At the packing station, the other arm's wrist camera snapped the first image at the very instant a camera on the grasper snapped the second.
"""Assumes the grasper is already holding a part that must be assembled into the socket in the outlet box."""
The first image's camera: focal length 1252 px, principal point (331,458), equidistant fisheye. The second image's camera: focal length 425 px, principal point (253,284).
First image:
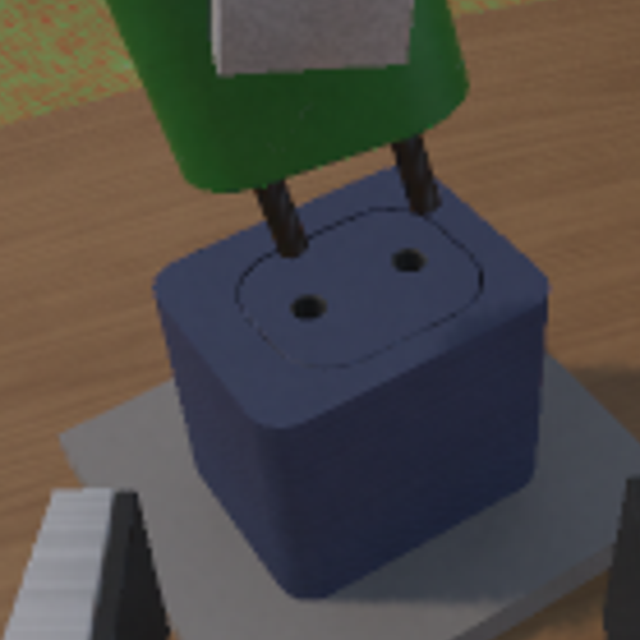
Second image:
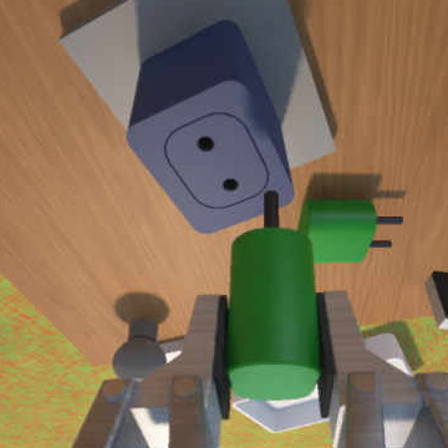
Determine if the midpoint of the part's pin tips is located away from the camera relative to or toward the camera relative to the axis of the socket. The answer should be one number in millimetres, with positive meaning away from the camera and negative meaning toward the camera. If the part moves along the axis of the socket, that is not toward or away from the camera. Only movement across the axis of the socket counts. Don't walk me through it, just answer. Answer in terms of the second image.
1.8
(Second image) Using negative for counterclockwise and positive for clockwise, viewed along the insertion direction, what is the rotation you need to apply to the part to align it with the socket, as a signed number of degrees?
-21°
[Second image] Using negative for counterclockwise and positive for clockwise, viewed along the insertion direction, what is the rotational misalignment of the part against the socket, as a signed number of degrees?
+21°
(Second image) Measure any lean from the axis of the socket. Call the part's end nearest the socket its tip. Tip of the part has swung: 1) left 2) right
2
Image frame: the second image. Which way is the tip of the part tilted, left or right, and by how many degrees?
Right, 5 degrees
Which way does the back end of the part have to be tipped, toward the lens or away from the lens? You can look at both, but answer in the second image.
Toward the lens
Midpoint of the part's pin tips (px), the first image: (360,229)
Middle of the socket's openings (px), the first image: (359,283)
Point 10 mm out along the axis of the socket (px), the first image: (356,235)
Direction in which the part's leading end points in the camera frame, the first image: [0.28, 0.65, 0.71]
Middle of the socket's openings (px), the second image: (218,165)
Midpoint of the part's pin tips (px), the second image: (270,213)
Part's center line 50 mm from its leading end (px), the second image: (272,366)
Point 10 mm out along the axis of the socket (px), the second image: (219,183)
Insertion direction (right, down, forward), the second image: [-0.07, -0.78, 0.62]
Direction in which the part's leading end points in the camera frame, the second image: [0.01, -0.89, 0.45]
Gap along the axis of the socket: 24.8 mm
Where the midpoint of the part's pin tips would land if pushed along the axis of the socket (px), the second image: (264,165)
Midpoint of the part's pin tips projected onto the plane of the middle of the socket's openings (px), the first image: (369,354)
